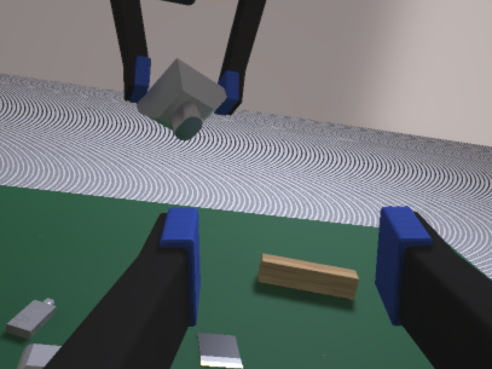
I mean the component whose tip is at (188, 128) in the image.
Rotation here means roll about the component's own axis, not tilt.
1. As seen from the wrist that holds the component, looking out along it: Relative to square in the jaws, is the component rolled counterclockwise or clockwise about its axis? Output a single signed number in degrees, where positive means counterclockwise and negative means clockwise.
26

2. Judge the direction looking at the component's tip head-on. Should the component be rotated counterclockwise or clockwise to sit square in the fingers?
counterclockwise

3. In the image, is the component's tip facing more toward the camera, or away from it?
toward

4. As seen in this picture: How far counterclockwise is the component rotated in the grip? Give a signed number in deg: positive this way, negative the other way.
-26
